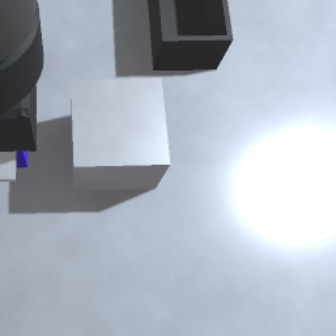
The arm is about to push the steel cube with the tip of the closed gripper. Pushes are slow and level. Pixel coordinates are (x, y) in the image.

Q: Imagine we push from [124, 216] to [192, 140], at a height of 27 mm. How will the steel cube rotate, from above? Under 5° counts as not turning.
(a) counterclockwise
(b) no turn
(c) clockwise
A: a
